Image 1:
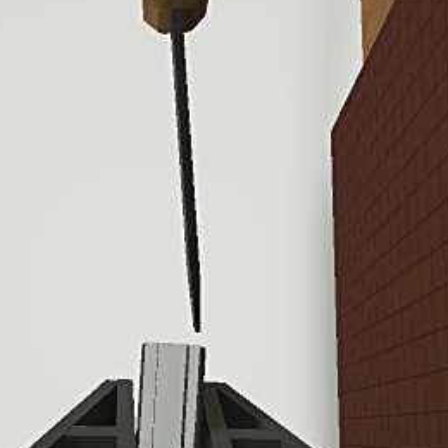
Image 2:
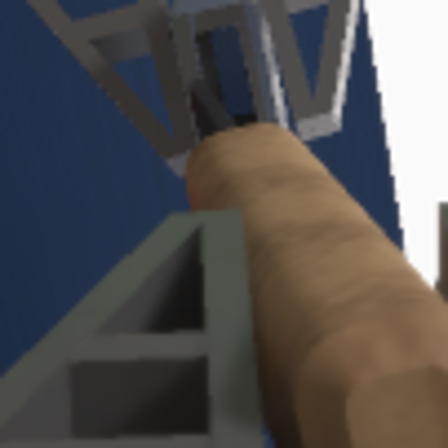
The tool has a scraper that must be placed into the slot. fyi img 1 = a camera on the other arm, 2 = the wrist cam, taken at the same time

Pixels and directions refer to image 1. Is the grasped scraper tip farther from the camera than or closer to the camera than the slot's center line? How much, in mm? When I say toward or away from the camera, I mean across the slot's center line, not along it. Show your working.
Image 1: tip at x=197, y=330, slot at x=173, y=344
Image 2: tip at x=200, y=131, slot at x=231, y=104
Let g be the gap along the axis, d the offset away from image 1's camera, and s the offset to the right in image 1
s ≈ 3.2 mm
In image 1 it looks 2.1 mm out along the axis: 1.0 g + 0.02 d = 2.1
In image 2 it looks 2.7 mm out along the axis: 0.24 g + 0.95 d + 0.19 s = 2.7
Solving: g = 2.1 mm, d = 1.7 mm
Answer: farther, 1.7 mm
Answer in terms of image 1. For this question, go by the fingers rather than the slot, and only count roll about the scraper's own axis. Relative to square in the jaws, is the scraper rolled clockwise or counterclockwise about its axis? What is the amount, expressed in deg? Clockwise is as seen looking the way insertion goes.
counterclockwise, 11°
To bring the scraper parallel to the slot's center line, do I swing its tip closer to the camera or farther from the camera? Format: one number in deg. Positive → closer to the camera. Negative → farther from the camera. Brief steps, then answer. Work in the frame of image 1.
If it were straight, the scraper would be seen about 90° from end-on
It's seen about 86° from end-on
Its tail end leans 90 - 86 = 4° closer to the camera, so its tip points farther from the camera
Answer: 4
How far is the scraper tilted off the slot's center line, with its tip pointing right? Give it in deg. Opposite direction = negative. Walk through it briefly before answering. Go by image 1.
Tip at x=197, y=330
30 mm back along its center line: x=182, y=119
If it were straight, that would be at x=209, y=122
The difference has a component of 26.9 px left
At about 7.02 px/mm, that's 26.9 / 7.02 = 3.8 mm
Its tail end leans asin(3.8 / 30) = 7° that way, so its tip points right
Answer: 7
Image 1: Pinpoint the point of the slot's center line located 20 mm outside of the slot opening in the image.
x=181, y=202
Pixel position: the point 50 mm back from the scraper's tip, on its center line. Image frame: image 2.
x=266, y=237
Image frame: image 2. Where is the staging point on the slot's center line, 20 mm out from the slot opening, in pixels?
x=230, y=158
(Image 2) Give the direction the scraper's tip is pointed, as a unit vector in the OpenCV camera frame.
[-0.13, -0.07, 0.99]
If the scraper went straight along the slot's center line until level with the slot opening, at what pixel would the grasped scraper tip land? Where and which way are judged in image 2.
x=201, y=126
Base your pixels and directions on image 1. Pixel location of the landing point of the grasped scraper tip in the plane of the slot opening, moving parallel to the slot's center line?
x=196, y=345
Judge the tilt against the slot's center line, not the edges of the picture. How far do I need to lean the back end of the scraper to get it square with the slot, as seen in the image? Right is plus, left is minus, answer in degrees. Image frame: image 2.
-6°
